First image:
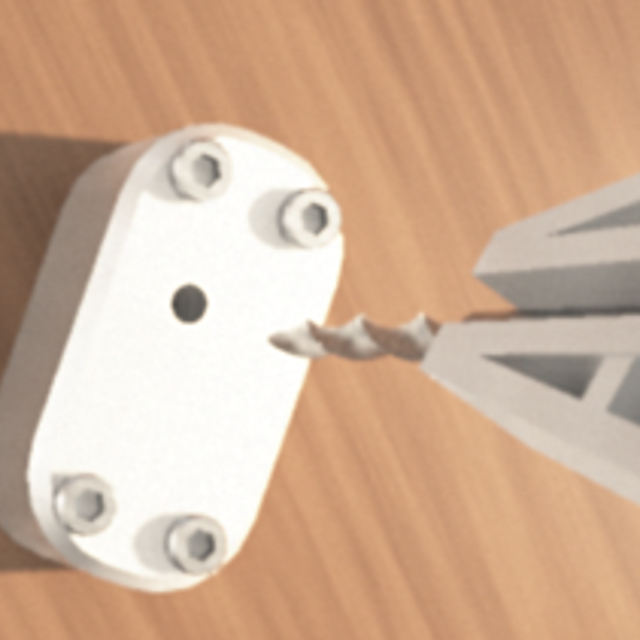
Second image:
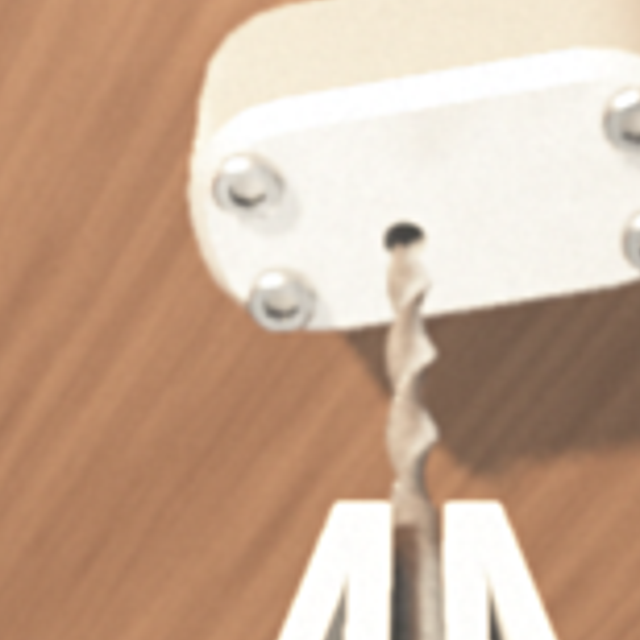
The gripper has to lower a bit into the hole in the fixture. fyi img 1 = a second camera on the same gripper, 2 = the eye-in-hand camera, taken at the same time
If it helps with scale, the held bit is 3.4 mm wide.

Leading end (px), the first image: (285, 337)
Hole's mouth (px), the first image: (189, 303)
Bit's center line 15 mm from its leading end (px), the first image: (377, 337)
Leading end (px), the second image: (409, 261)
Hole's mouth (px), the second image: (404, 240)
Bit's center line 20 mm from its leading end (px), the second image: (412, 438)
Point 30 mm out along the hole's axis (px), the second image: (402, 492)
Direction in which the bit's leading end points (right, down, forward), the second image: [-0.02, -0.67, 0.75]
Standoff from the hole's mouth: 10.0 mm
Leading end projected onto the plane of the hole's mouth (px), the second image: (410, 186)
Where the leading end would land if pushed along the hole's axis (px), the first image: (231, 338)
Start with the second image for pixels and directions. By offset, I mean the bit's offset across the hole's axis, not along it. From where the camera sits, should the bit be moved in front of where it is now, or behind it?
behind
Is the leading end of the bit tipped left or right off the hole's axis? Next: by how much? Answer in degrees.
1° left
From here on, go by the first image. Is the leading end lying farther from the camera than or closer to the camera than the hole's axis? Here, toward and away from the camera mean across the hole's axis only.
Farther
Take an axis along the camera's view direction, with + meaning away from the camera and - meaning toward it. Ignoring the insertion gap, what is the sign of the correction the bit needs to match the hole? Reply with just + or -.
-
